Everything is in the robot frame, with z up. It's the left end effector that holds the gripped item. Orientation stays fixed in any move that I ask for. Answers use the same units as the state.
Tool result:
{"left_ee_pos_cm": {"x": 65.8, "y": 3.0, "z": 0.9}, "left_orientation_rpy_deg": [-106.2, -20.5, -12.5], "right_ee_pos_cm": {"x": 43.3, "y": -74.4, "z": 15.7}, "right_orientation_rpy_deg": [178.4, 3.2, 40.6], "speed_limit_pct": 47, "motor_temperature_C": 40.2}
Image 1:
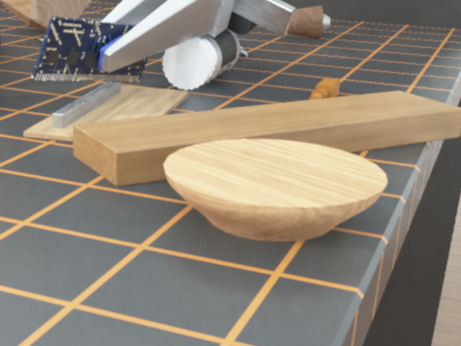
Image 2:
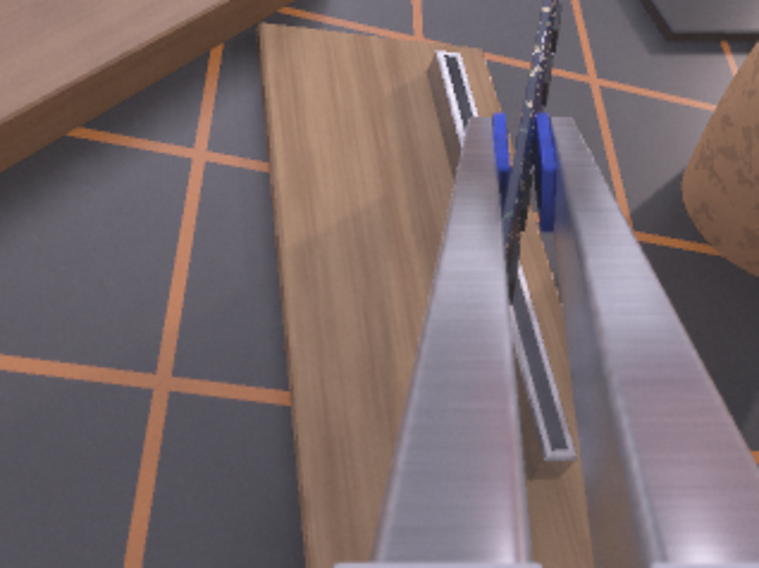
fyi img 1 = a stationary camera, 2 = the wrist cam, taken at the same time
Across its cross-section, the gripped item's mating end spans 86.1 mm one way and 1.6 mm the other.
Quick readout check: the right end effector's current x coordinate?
43.3 cm
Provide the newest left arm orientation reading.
[-106.2, -20.5, -12.5]
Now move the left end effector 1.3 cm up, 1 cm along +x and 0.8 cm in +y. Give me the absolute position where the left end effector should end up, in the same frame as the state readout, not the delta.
{"x": 66.8, "y": 3.8, "z": 2.2}
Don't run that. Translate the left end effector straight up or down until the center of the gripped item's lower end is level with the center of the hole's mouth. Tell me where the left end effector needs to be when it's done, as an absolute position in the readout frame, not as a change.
{"x": 65.8, "y": 3.0, "z": 0.2}
